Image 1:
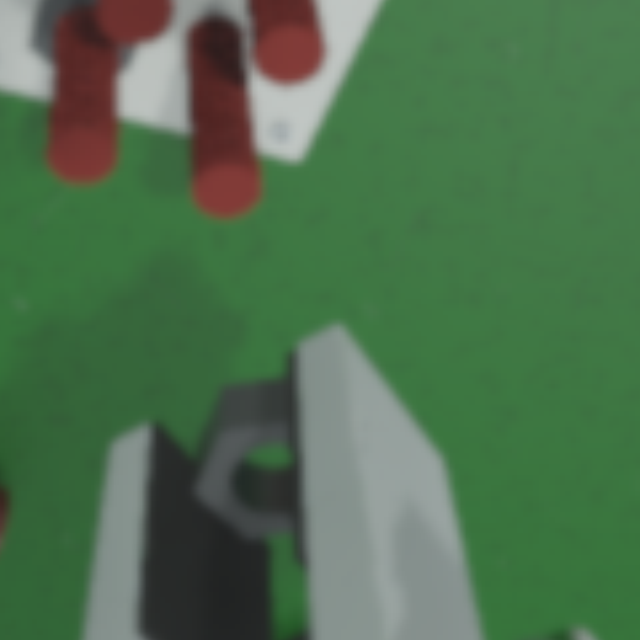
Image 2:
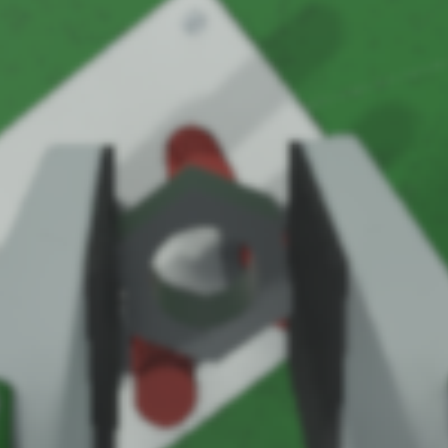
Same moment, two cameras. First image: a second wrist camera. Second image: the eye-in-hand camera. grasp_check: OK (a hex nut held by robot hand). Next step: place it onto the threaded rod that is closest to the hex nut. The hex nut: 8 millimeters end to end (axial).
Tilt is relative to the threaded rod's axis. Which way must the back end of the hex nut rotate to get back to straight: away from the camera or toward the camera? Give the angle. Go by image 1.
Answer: Away from the camera, 9°
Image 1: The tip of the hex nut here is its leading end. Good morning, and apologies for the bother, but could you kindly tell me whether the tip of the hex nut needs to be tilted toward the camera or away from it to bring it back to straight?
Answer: Toward
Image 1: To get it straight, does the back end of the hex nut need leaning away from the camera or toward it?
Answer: Away from the camera
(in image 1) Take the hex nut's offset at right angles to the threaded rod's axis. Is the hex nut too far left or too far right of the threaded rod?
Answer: right
